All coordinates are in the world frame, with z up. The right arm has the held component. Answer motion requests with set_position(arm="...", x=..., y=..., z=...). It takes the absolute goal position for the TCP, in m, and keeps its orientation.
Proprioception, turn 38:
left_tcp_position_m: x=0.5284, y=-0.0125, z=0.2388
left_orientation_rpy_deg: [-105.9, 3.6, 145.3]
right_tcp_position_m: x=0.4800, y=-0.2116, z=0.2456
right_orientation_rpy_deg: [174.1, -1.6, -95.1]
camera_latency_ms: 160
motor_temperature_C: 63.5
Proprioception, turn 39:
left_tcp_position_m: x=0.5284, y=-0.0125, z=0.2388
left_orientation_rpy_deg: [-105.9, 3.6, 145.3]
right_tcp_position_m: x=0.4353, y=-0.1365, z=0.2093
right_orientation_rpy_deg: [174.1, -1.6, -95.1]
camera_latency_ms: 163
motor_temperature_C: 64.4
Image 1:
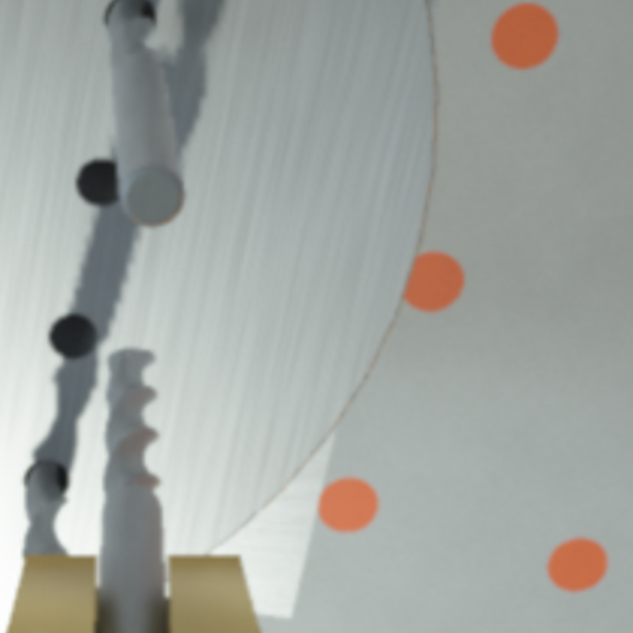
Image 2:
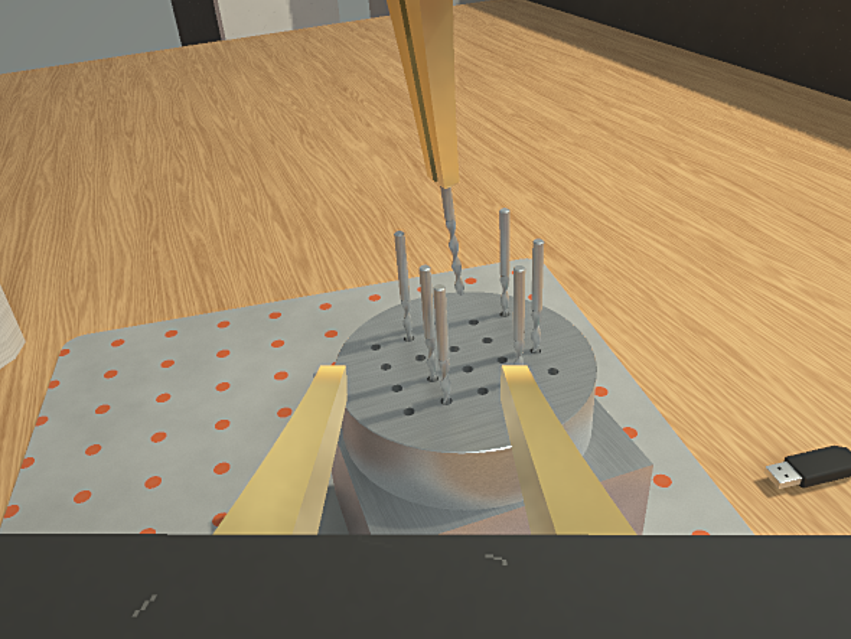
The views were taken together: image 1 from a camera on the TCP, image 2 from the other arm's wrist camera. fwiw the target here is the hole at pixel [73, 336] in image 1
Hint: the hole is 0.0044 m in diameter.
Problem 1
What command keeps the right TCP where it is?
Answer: set_position(arm="right", x=0.4353, y=-0.1365, z=0.2093)
